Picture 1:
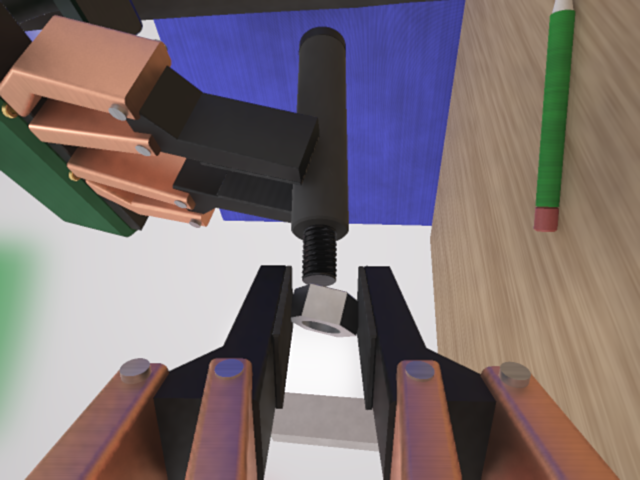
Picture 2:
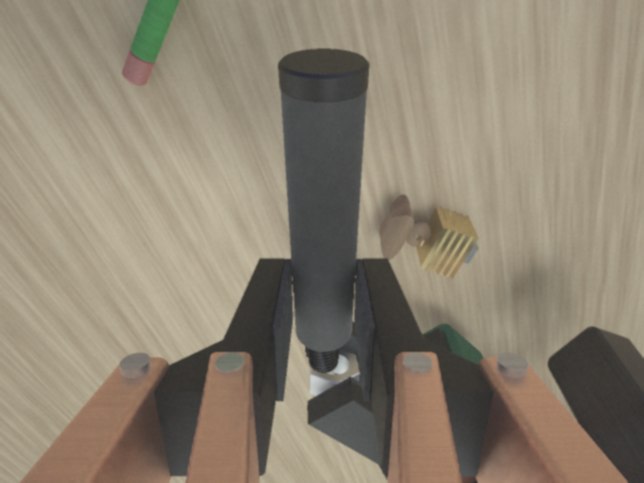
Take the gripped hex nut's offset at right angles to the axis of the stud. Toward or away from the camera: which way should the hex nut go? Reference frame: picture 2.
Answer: Toward the camera
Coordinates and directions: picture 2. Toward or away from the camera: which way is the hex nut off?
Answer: Away from the camera
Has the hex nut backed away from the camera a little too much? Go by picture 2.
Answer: Yes
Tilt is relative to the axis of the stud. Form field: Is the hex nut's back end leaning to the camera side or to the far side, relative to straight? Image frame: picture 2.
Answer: The back end leans 13.8° to the camera side.
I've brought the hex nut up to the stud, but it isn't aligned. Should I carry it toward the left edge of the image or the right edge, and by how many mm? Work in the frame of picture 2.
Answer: The left edge, 3 mm
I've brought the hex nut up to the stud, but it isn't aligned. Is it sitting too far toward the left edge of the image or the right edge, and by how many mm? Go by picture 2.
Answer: The right edge, 3 mm
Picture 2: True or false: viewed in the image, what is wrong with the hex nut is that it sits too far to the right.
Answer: True
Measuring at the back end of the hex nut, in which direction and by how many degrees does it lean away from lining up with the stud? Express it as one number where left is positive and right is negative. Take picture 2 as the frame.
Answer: +2.0°
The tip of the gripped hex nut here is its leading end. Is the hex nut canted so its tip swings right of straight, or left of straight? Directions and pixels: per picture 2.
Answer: Right
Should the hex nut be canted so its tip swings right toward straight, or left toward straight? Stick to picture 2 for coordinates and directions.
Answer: Left
